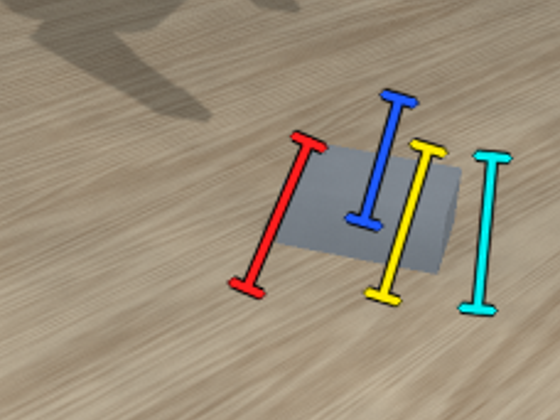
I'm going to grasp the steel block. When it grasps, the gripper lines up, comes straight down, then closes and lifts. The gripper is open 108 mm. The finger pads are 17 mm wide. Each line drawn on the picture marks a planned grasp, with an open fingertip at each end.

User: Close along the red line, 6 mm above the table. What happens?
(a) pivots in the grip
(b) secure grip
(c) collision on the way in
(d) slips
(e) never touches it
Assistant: b
